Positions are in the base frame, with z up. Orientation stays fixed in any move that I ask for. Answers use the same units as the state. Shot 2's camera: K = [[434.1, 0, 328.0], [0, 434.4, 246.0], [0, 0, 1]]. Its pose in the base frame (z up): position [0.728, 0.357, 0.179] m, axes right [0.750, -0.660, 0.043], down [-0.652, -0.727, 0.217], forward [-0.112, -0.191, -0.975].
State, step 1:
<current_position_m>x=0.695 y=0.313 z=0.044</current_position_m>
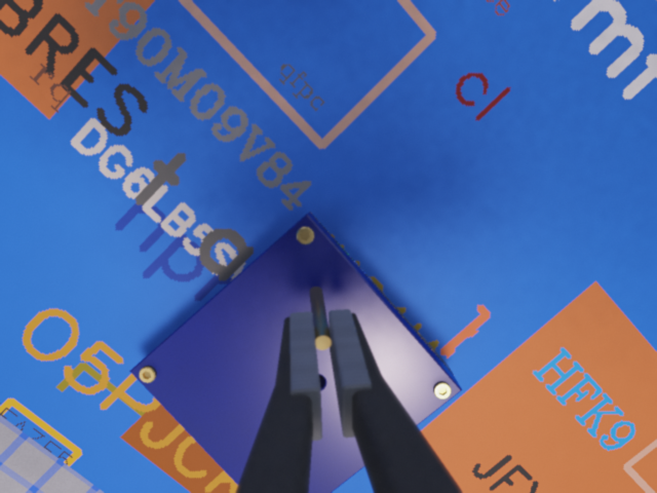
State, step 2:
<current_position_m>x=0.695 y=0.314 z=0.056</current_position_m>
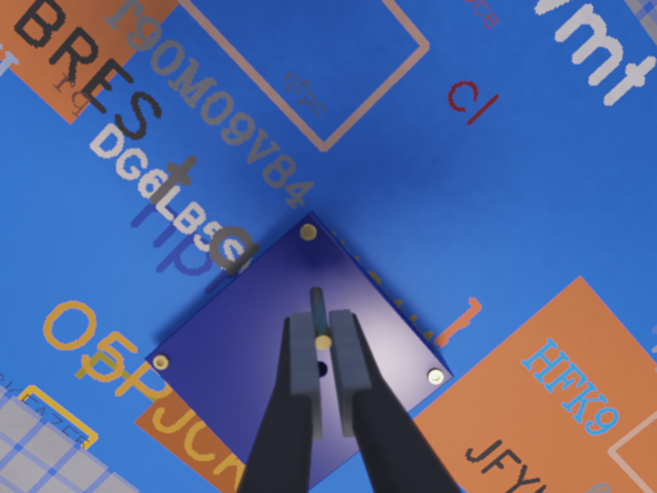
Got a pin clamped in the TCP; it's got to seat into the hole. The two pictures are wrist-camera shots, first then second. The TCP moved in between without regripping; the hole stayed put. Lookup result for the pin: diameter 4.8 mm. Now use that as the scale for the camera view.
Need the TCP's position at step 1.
x=0.695 y=0.313 z=0.044
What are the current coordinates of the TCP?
x=0.695 y=0.314 z=0.056
